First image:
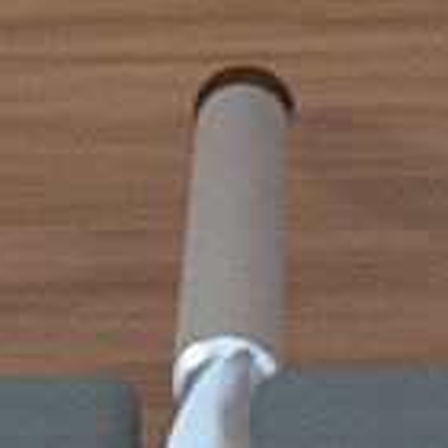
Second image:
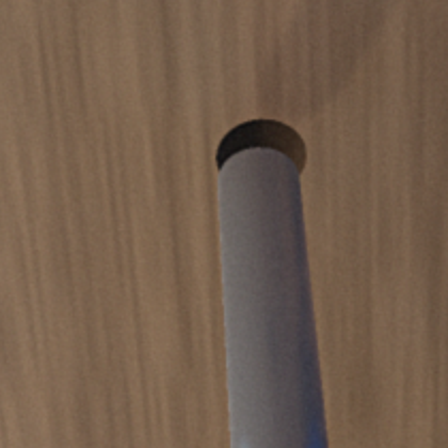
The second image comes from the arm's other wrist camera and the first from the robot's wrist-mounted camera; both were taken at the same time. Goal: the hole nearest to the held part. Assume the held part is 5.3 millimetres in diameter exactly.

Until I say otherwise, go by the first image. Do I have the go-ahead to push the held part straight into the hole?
Yes. It's lined up and straight, so slide it straight in.
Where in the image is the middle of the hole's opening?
(244, 111)
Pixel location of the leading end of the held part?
(242, 122)
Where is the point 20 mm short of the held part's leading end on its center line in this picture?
(232, 281)
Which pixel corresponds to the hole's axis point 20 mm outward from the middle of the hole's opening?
(235, 266)
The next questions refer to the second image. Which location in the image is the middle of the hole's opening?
(261, 157)
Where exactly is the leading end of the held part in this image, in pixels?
(258, 177)
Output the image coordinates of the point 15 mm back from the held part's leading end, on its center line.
(269, 323)
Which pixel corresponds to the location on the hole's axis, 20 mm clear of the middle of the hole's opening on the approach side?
(277, 352)
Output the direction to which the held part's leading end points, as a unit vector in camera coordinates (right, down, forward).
[-0.03, -0.60, 0.80]
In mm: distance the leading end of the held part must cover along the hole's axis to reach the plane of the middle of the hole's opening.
2.3 mm
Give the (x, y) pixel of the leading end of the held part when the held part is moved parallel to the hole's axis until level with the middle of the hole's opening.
(256, 157)
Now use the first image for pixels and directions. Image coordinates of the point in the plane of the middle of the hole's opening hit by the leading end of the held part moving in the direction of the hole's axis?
(243, 106)
